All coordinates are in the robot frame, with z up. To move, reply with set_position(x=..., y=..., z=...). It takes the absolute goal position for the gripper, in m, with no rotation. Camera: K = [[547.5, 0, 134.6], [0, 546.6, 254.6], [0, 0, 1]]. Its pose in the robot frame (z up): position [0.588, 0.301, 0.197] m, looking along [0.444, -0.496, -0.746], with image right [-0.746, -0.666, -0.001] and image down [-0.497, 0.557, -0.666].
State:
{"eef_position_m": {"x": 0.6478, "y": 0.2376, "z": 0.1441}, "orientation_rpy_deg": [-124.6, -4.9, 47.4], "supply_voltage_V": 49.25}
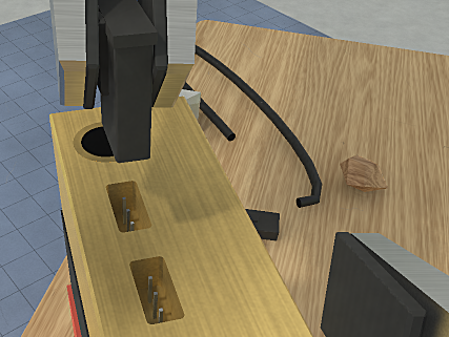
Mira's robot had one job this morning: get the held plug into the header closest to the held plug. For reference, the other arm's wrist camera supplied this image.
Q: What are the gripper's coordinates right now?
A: {"x": 0.6478, "y": 0.2376, "z": 0.1441}

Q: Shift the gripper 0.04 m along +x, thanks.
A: set_position(x=0.6878, y=0.2376, z=0.1441)

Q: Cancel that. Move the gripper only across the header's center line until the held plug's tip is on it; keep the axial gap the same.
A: set_position(x=0.6487, y=0.2359, z=0.1441)
